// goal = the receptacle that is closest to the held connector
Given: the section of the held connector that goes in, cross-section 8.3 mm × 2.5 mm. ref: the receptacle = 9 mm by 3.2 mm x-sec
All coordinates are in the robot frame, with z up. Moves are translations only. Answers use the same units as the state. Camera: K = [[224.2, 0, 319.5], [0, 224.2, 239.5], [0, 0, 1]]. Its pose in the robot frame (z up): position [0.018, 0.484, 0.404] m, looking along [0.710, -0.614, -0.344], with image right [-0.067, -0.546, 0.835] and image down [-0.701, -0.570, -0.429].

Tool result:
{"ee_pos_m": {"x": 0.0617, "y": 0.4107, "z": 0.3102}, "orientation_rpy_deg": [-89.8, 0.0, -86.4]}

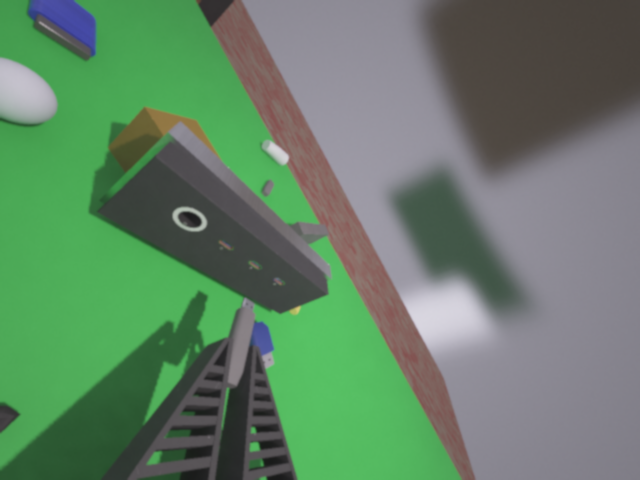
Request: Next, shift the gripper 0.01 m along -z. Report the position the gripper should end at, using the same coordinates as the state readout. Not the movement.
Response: {"x": 0.0617, "y": 0.4107, "z": 0.3002}
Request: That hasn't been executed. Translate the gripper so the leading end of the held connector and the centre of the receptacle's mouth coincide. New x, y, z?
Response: {"x": 0.0885, "y": 0.4105, "z": 0.3100}
